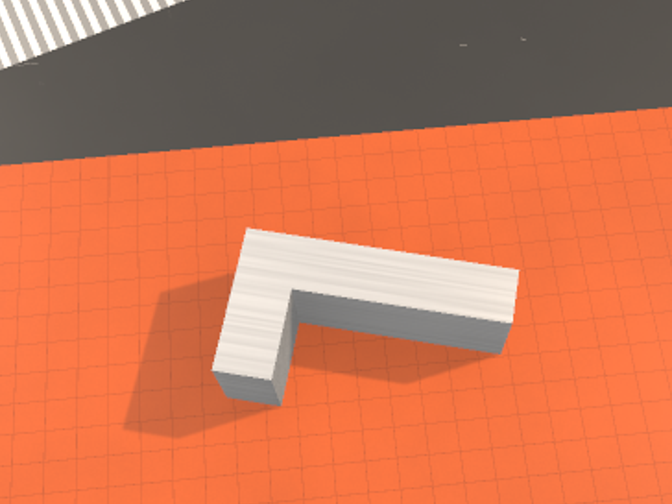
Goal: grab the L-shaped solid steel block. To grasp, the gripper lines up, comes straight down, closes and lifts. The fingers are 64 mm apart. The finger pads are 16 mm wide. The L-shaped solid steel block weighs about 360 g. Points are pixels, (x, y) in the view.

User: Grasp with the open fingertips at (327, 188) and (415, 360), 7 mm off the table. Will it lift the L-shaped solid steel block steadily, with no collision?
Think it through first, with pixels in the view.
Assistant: Way in: clear.
The fingers overlap it by 19 mm from their tips.
Width at the pads: 24 mm
Once gripped, the pads press on it head-on.
Weight: about 360 g
Center of mass: (347, 306), 12 mm horizontally from the middle of where it's gripped
The pads can hold that.
Answer: Yes.
